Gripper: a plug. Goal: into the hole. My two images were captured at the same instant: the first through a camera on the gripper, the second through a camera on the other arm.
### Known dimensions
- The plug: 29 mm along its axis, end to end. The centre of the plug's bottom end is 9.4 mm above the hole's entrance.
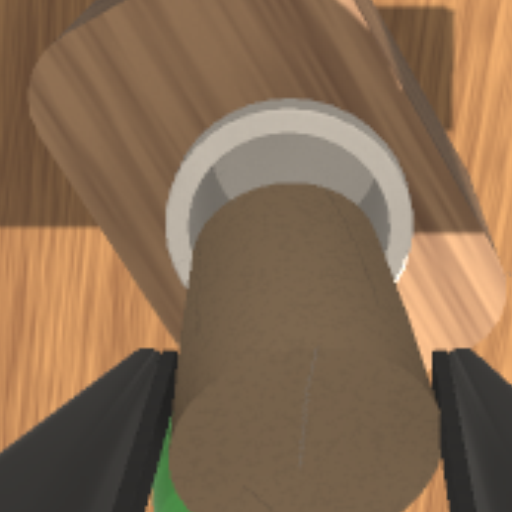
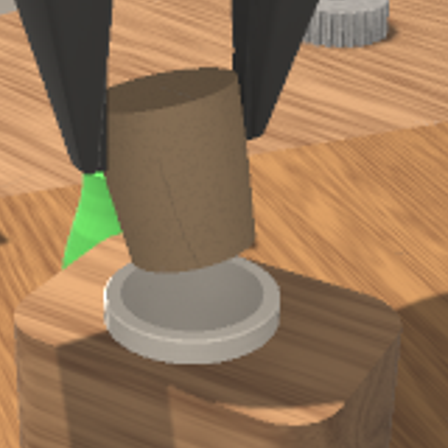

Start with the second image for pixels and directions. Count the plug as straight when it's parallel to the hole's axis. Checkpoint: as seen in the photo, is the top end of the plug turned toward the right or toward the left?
left
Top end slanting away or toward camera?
away
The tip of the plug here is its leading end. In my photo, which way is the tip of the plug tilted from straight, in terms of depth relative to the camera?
Toward the camera
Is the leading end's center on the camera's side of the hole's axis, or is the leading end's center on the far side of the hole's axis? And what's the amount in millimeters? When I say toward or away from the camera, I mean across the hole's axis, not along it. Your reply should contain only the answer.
0.0 mm
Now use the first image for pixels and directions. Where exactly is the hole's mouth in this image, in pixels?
(289, 229)
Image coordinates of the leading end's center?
(286, 261)
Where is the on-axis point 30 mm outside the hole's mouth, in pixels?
(279, 349)
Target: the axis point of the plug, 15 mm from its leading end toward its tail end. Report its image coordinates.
(296, 349)
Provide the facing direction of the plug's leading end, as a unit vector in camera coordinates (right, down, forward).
[-0.12, -0.46, 0.88]
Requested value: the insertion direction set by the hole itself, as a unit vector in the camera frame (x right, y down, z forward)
[-0.01, -0.24, 0.97]
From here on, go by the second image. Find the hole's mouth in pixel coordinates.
(192, 291)
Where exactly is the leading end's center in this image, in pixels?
(193, 246)
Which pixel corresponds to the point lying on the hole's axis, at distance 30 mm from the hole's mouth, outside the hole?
(195, 141)
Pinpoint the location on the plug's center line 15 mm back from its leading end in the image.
(177, 167)
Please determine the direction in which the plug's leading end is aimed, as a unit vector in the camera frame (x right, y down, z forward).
[0.18, 0.94, 0.28]
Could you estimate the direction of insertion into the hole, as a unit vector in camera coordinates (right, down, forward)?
[-0.04, 0.91, 0.41]
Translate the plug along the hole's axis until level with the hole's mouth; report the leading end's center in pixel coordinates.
(192, 291)
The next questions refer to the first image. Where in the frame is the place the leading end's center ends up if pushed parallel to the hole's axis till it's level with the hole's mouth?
(289, 229)
